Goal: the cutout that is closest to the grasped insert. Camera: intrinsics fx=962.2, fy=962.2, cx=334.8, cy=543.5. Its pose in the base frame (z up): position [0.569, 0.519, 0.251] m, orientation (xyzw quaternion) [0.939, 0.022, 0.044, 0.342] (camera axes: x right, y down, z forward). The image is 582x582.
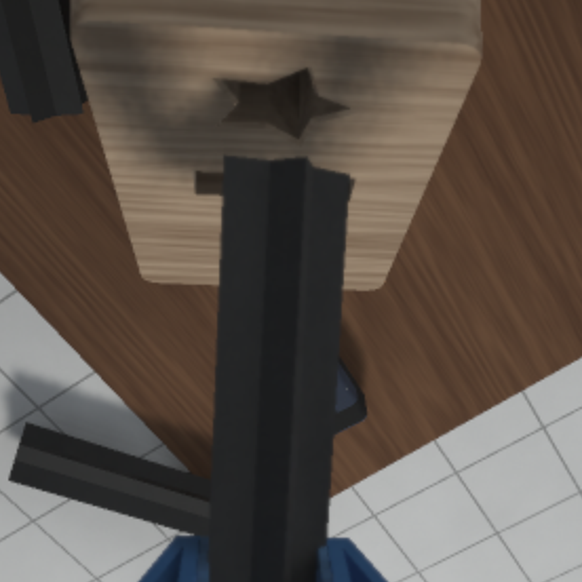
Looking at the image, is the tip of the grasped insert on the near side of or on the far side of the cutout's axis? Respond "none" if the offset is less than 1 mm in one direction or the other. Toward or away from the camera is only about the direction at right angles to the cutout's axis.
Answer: Near side
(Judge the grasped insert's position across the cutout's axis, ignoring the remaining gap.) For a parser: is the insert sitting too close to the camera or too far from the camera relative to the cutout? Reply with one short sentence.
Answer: It is too close to the camera.
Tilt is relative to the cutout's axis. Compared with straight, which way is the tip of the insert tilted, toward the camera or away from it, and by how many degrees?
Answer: Toward the camera, 14.3°
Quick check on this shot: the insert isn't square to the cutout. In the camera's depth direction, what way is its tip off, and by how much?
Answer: Toward the camera, 14.3°
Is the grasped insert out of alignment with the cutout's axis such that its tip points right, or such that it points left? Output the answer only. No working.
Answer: Right
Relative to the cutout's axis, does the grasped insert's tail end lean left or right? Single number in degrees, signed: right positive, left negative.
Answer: -2.5
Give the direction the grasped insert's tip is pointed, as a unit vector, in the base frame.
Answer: [0.03, 0.87, -0.49]
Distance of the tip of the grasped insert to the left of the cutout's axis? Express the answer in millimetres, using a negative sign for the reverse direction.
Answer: -0.2
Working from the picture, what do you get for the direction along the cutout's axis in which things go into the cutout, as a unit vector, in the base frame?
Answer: [0.00, 0.72, -0.69]
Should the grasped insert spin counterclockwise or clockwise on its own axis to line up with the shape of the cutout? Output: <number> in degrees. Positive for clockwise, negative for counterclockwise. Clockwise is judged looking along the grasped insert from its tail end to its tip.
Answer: 0.0
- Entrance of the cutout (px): (280, 108)
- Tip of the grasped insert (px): (281, 168)
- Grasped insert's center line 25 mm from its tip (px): (272, 346)
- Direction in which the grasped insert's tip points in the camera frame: [0.06, -0.98, -0.18]
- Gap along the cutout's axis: 9.9 mm
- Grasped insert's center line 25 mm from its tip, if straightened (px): (279, 340)
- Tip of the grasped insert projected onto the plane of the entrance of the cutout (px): (281, 101)
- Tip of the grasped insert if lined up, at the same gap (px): (279, 173)
